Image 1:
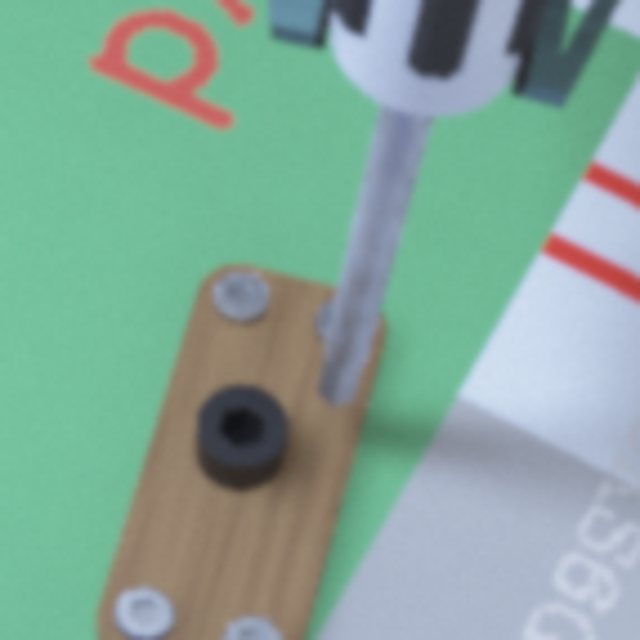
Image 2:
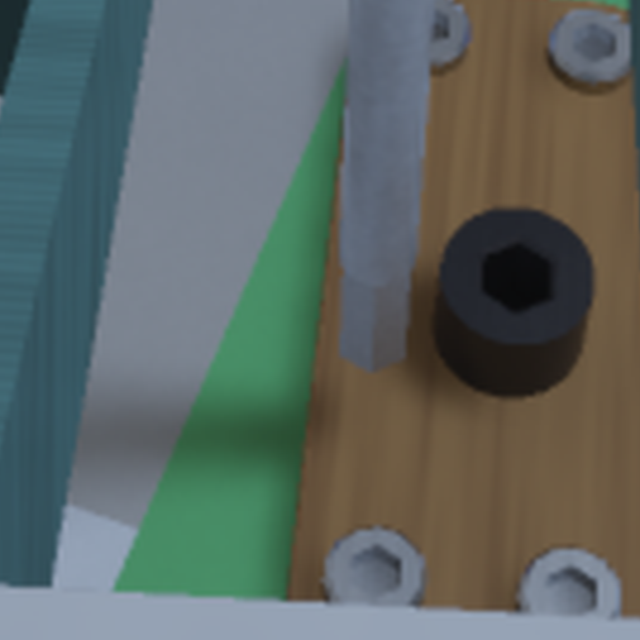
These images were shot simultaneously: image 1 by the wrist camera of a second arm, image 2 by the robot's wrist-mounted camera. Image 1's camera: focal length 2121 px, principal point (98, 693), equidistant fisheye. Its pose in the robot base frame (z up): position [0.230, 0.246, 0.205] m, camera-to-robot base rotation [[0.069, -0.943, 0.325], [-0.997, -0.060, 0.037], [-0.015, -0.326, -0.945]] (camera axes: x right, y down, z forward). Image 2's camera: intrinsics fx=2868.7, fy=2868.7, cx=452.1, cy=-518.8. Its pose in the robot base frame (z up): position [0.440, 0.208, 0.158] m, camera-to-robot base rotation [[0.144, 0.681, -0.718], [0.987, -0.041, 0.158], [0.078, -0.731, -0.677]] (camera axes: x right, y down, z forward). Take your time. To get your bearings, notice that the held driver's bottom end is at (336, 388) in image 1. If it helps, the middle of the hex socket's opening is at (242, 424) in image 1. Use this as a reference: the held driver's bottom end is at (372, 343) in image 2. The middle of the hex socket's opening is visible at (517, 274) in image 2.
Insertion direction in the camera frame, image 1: [0.02, 0.33, 0.95]
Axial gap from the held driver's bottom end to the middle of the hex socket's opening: 1.1 mm
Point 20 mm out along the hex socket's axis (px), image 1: (251, 340)
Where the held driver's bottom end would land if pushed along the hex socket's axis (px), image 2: (371, 352)

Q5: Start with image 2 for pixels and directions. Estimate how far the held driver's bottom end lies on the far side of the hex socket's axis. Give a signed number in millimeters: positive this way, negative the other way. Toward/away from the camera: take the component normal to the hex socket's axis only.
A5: -7.4
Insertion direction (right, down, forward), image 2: [-0.08, 0.73, 0.68]
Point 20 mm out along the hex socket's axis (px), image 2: (547, 100)
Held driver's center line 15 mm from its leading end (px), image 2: (380, 205)

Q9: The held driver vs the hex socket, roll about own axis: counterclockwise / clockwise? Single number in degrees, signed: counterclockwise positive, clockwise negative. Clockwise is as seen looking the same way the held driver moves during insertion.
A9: 2

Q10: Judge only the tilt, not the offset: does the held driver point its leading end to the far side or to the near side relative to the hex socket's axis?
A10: Near side

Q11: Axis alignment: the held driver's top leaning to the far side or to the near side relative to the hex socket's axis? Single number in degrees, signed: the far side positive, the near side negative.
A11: 2
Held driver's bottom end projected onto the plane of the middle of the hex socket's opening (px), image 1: (335, 393)

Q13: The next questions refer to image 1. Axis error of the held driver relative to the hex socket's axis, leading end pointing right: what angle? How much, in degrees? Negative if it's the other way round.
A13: -1

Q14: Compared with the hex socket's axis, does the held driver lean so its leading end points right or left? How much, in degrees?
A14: 1° left
